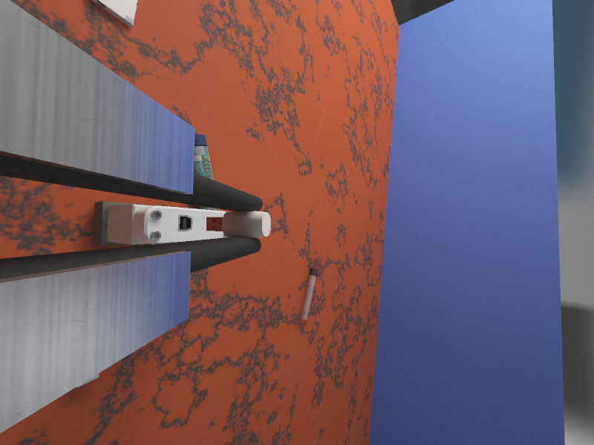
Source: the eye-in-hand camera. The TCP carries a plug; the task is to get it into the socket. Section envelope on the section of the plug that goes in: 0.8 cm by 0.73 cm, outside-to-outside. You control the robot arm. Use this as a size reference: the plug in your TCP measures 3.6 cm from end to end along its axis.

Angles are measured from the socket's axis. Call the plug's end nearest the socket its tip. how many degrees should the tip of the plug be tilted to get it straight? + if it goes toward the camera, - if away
-13°

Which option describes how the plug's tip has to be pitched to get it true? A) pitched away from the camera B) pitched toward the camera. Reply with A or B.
A

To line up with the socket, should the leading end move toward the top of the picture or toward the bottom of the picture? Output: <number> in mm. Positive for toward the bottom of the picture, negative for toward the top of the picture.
-0.1

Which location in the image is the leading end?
[210, 224]

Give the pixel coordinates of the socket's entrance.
[185, 223]

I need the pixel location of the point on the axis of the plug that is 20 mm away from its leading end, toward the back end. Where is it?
[239, 224]

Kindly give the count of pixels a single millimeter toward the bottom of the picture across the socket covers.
1.6

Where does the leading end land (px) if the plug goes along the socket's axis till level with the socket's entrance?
[184, 223]

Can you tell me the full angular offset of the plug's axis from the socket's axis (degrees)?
13
